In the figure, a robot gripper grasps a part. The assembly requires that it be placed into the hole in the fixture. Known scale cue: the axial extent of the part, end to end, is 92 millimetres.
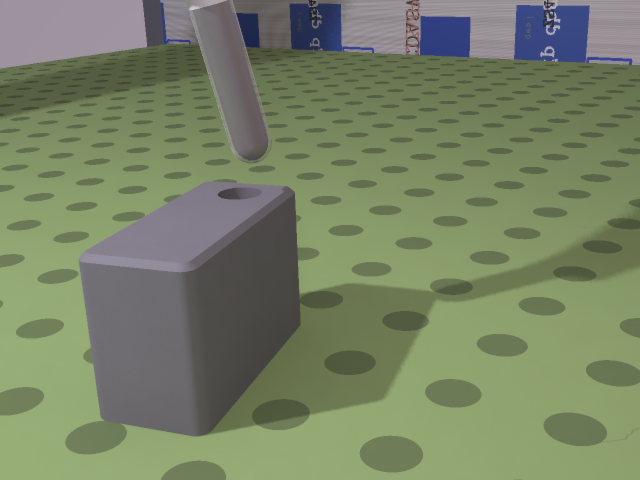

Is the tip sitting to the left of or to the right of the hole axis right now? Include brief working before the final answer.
Tip at [256, 161], hole at [239, 193]
Gap along the axis ≈ 10.0 mm
Pushed straight in, it lands at [258, 194]
Its miss has a component of 18.8 px to the right
Scale that way ≈ 3.39 px/mm
Offset = 18.8 / 3.39 = 5.5 mm
Answer: Right

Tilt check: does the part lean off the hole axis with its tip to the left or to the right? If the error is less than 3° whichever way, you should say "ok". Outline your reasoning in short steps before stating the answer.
Tip at [256, 161]
30 mm back along its center line: [226, 60]
If it were straight, that would be at [250, 56]
The difference has a component of 23.7 px to the left
At about 3.61 px/mm, that's 23.7 / 3.61 = 6.6 mm
Its back end leans asin(6.6 / 30) = 13° that way, so its tip points to the right
Answer: Right

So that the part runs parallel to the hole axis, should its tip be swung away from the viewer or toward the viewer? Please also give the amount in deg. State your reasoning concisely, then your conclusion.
If it were straight, the part would be seen about 76° from end-on
It's seen about 76° from end-on
Its back end leans 76 - 76 = 0°
Answer: 0°

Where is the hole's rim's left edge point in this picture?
[217, 194]

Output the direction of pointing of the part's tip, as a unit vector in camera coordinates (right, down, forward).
[0.25, 0.91, 0.34]
